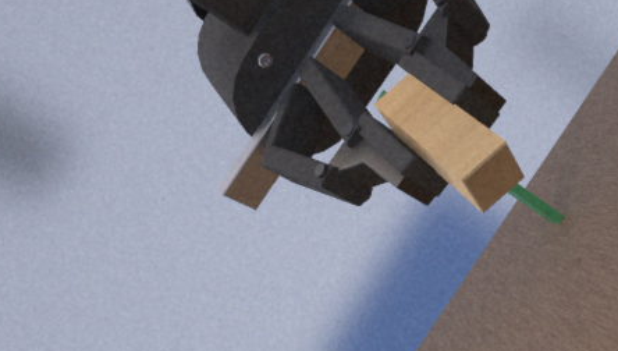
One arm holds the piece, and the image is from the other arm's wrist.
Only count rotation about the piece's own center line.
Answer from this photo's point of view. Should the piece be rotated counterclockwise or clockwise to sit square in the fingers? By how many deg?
16° counterclockwise
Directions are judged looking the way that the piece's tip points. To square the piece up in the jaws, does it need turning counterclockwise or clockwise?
Clockwise
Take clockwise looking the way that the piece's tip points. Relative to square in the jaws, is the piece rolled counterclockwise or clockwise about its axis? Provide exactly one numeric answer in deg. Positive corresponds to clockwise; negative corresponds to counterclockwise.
-16
